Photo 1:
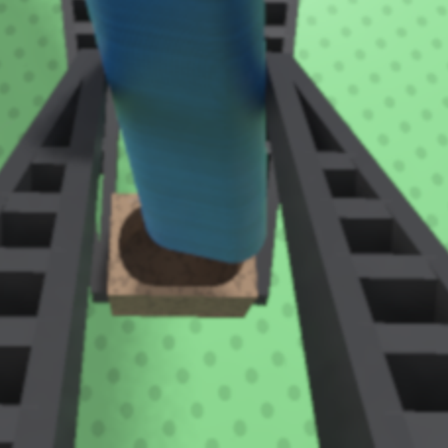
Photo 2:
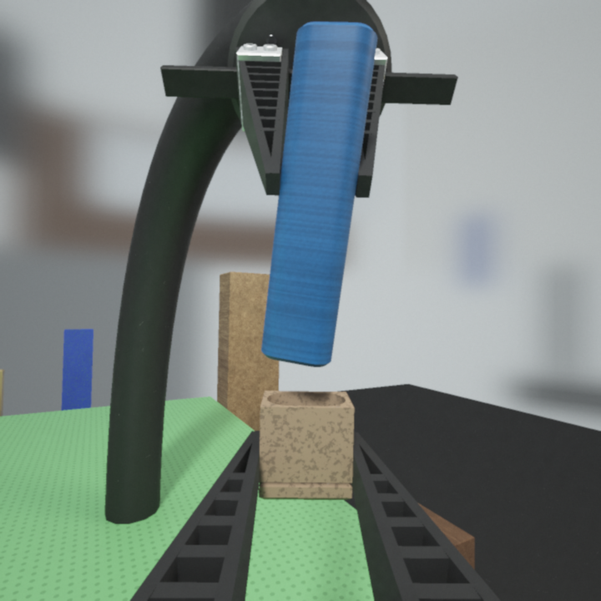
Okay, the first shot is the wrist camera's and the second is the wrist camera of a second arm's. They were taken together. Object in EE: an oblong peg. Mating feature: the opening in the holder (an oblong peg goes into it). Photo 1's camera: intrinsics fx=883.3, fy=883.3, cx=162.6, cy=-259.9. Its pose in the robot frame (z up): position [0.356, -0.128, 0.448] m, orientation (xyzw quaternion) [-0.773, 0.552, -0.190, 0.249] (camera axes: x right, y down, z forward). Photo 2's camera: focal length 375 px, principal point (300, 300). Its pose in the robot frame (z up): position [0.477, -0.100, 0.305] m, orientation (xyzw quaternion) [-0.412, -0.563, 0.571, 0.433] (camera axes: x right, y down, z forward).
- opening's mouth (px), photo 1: (182, 243)
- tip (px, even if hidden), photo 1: (205, 223)
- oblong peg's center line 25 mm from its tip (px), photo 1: (196, 156)
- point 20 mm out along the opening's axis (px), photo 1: (187, 214)
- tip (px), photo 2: (295, 359)
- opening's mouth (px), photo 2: (306, 398)
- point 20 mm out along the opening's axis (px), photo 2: (307, 325)
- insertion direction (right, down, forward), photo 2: [-0.02, 1.00, 0.04]
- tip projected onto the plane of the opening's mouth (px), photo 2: (294, 399)
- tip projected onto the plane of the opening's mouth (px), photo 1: (201, 238)
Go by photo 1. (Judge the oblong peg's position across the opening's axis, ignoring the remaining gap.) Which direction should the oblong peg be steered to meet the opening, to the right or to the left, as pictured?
It should be steered to the left.
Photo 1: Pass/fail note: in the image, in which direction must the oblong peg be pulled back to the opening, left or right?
Left
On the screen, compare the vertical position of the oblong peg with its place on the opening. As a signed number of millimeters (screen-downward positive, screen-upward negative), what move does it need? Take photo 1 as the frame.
+0.8 mm
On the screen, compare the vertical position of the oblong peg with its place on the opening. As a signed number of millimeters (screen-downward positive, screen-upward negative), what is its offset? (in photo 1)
-0.8 mm
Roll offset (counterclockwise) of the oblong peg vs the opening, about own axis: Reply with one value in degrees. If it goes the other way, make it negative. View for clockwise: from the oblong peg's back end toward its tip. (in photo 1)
-12.0
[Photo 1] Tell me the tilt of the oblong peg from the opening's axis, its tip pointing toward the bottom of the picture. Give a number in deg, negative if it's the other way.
7.0
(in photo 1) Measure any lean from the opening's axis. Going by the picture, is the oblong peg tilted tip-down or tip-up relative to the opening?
tip-down
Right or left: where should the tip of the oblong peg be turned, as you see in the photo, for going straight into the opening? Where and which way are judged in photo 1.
left
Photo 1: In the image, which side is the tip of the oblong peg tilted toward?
Right
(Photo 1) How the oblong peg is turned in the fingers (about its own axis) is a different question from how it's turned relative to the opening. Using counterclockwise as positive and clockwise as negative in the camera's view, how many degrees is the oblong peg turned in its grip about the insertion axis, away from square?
-12.4°
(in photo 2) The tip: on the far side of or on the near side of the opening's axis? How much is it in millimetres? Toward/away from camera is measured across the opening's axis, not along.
0.9 mm to the near side
